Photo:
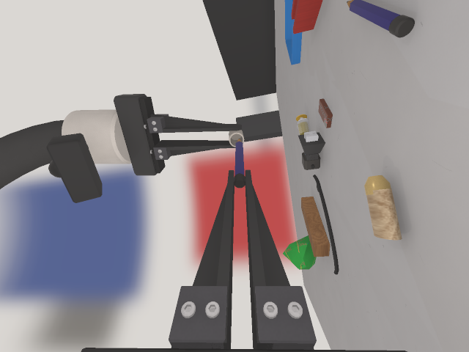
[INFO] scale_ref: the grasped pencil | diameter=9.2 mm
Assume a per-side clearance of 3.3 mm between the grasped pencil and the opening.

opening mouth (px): [236, 140]
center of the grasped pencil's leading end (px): [239, 138]
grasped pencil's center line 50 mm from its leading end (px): [239, 157]
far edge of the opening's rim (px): [237, 146]
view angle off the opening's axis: 18 degrees
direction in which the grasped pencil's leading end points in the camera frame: [0.01, -0.53, 0.85]
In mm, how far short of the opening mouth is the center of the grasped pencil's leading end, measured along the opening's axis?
Can't tell exactly from this far: roughly 0 to 24 mm. A closer look would help.
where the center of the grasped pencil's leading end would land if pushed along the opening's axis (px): [238, 135]
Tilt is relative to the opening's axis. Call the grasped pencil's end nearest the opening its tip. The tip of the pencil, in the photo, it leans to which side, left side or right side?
right
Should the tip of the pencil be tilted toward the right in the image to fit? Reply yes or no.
no
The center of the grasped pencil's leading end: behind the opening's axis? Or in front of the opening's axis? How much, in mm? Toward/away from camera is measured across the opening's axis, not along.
in front, 5.0 mm
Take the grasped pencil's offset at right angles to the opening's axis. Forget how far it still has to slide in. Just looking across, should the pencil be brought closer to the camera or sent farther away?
farther away
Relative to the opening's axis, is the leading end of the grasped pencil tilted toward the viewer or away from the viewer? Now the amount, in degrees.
toward, 4 degrees
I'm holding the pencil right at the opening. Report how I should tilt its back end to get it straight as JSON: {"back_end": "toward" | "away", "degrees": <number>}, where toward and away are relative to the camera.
{"back_end": "toward", "degrees": 4}
